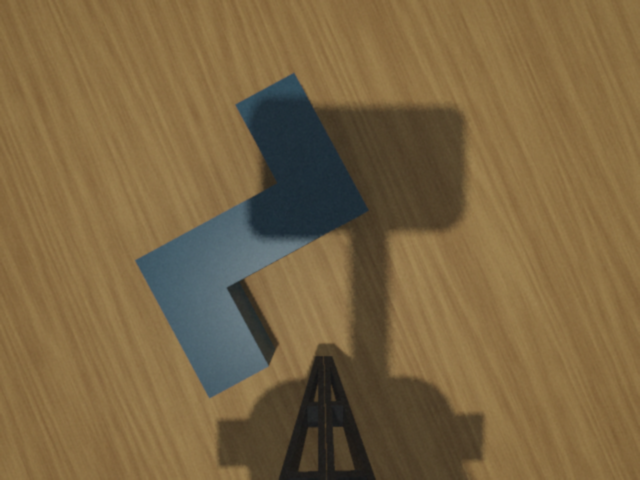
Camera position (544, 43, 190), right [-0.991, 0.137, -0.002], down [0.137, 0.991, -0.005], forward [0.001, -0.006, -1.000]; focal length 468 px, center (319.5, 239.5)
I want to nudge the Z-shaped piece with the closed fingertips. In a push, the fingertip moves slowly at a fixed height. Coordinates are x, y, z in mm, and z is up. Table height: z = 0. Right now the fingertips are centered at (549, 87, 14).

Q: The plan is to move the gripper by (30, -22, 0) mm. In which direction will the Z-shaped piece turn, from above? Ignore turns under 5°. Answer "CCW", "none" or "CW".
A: CW
